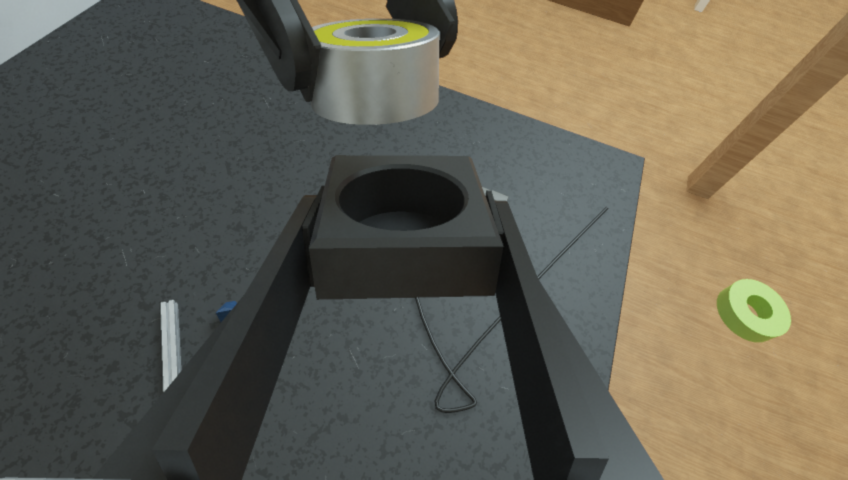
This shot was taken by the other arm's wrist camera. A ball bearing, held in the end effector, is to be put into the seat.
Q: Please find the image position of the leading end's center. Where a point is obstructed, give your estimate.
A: (375,99)

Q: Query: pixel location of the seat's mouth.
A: (402,193)

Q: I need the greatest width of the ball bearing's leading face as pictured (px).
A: 127

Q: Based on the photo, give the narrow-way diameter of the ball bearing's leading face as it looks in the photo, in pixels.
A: 44

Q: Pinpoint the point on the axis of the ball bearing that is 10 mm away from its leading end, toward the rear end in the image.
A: (372,64)

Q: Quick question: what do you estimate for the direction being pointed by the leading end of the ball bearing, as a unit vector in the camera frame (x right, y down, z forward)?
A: [0.01, 0.80, 0.60]

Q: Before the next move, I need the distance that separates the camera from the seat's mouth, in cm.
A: 13.2 cm

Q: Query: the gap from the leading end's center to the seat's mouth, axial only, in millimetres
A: 24.0

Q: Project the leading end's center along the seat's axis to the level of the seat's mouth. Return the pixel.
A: (377,173)

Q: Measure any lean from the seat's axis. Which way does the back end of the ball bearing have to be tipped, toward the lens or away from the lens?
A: Away from the lens

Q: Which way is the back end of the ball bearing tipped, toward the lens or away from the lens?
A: Toward the lens

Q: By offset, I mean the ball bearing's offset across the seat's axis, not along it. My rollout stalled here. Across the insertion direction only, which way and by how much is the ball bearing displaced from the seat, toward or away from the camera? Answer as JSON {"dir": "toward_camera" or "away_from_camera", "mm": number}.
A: {"dir": "away_from_camera", "mm": 13.2}

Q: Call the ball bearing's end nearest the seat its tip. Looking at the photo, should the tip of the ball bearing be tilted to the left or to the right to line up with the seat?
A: To the left.
